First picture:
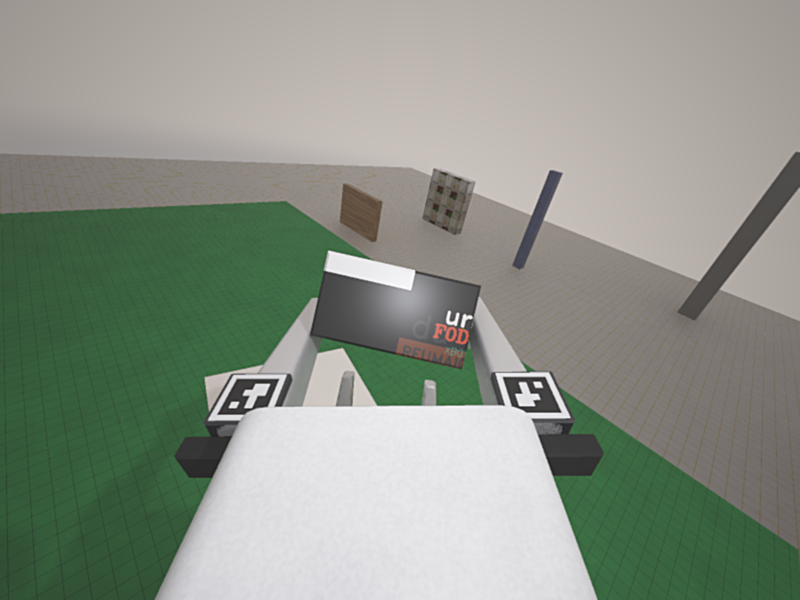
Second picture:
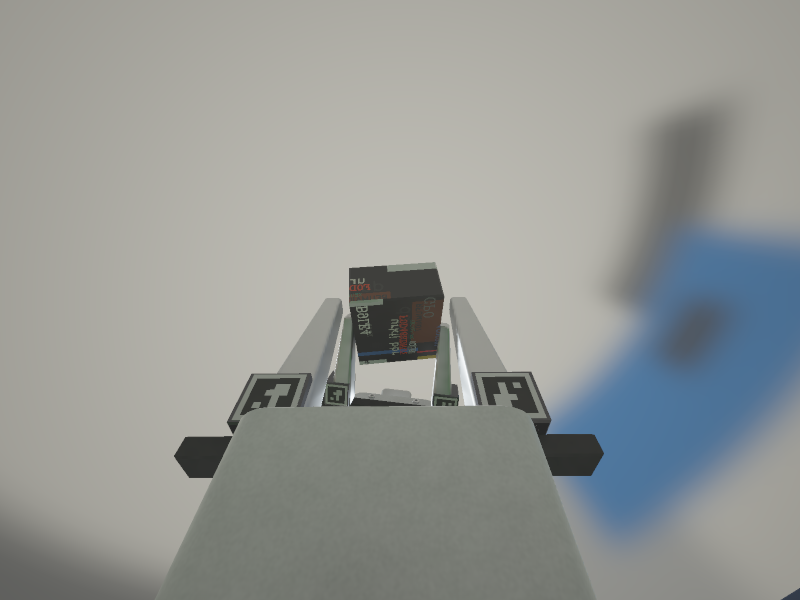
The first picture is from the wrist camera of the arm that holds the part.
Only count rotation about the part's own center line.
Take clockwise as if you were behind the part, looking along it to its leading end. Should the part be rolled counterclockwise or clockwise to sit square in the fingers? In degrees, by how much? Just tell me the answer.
Counterclockwise, 13°

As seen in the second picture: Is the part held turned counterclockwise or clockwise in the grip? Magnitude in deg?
Counterclockwise, 13°

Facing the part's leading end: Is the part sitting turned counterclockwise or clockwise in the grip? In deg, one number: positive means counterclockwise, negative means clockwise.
13
